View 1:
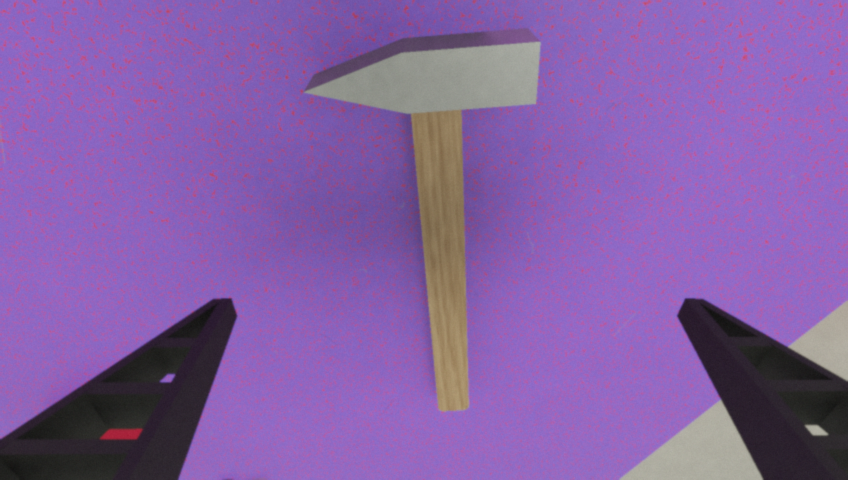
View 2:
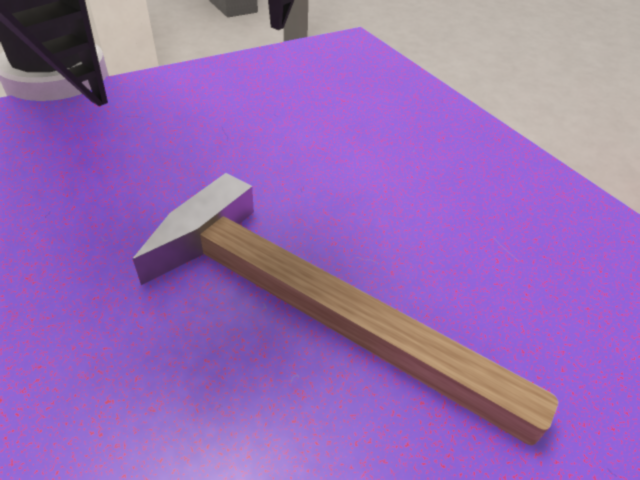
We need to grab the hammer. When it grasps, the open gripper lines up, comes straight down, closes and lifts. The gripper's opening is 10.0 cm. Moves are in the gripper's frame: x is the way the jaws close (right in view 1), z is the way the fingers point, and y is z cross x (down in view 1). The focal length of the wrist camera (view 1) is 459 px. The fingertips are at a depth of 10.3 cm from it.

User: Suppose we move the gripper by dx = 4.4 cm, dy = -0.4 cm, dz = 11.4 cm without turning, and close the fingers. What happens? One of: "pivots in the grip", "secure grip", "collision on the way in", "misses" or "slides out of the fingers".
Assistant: collision on the way in
